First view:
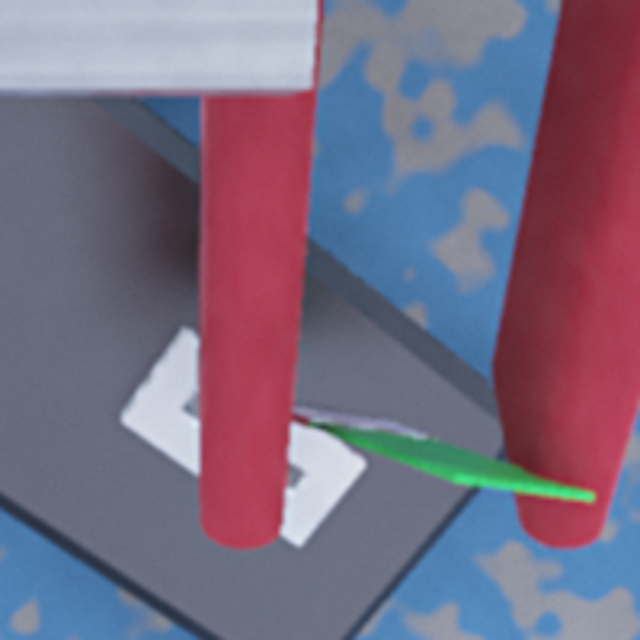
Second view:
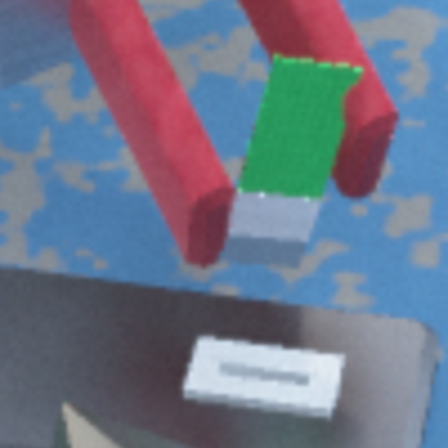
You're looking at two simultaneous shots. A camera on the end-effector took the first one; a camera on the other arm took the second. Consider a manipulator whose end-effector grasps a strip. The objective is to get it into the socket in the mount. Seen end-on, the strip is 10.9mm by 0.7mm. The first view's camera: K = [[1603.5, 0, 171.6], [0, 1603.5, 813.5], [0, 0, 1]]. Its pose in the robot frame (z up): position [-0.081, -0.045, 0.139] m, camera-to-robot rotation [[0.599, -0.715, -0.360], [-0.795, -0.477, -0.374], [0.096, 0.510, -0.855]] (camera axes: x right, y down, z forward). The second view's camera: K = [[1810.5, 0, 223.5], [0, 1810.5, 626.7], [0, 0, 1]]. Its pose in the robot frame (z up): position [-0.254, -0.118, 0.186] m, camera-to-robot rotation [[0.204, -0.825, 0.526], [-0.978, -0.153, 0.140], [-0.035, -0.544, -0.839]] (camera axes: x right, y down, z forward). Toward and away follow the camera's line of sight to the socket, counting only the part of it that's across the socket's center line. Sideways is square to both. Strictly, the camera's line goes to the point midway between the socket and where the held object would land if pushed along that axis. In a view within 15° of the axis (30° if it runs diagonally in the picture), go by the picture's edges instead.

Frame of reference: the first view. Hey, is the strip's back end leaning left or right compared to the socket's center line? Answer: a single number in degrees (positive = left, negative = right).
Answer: -20.2
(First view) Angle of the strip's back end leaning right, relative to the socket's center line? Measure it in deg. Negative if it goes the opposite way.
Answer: 20.2
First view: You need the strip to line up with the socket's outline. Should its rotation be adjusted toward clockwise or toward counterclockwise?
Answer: It should be adjusted toward clockwise.
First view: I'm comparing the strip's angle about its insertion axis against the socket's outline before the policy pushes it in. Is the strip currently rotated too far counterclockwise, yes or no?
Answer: Yes.
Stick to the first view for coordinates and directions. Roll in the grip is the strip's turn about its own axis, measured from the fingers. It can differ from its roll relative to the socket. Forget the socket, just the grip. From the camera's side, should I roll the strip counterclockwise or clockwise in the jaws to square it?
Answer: counterclockwise
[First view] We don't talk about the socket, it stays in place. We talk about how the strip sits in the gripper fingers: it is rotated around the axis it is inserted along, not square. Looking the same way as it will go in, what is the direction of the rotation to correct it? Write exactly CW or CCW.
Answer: CCW
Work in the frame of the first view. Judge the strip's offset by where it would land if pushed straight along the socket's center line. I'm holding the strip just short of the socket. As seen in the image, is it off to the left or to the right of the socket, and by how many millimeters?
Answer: To the right, 5.3 mm
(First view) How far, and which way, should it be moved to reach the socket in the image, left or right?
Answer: 5.3 mm left
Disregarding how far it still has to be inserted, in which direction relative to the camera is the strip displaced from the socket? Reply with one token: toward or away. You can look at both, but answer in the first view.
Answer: toward
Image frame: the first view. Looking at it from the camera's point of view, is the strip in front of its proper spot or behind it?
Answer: front
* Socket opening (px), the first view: [245, 443]
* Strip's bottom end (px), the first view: [303, 407]
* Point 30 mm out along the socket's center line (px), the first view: [305, 580]
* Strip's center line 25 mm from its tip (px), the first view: [502, 479]
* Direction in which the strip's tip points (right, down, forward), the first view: [-0.43, -0.39, 0.81]
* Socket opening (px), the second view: [264, 372]
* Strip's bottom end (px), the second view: [258, 263]
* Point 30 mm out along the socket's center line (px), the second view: [260, 199]
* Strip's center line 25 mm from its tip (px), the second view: [313, 82]
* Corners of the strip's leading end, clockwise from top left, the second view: [215, 257], [298, 265], [299, 268], [217, 261]
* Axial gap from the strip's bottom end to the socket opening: 12.5 mm
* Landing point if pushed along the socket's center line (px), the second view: [259, 331]
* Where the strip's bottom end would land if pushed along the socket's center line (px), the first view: [278, 363]
